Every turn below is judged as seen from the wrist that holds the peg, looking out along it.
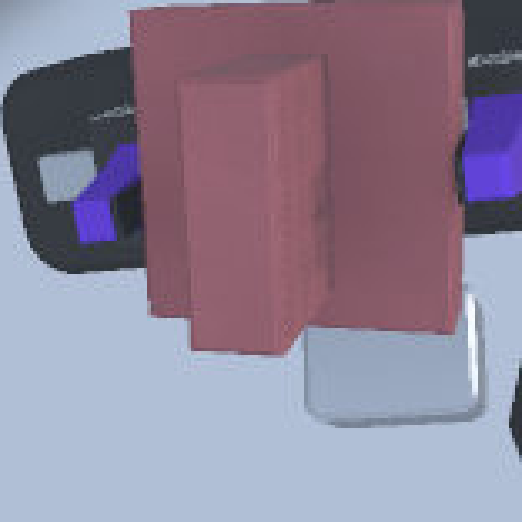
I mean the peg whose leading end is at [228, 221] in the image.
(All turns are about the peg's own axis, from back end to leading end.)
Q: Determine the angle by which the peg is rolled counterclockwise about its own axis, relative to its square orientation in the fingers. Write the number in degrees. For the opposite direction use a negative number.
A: 7.7
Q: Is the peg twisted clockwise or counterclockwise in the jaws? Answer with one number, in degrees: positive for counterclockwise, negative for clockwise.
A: 7.7
